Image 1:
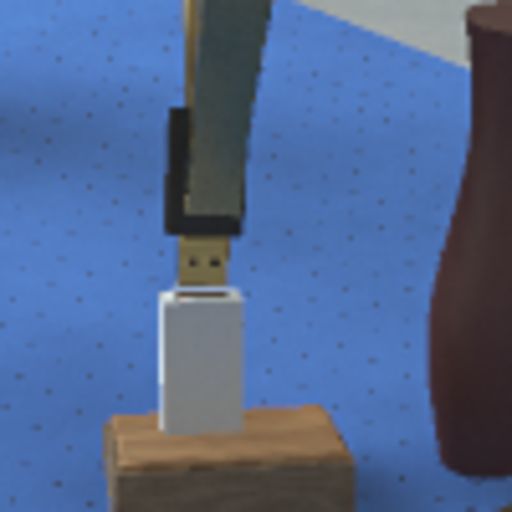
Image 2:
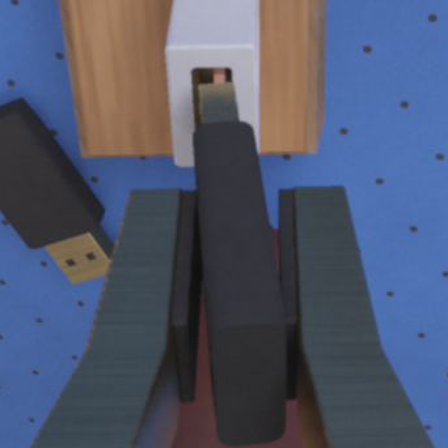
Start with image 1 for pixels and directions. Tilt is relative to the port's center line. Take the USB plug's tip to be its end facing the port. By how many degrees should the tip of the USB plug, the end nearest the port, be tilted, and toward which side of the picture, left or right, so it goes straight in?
2.3° to the right

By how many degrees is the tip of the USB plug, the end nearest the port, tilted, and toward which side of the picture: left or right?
2.3° to the left

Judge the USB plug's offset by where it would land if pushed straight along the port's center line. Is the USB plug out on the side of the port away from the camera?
Yes

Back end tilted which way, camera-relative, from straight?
Away from the camera.

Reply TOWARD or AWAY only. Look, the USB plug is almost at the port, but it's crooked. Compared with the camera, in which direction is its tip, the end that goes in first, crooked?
TOWARD
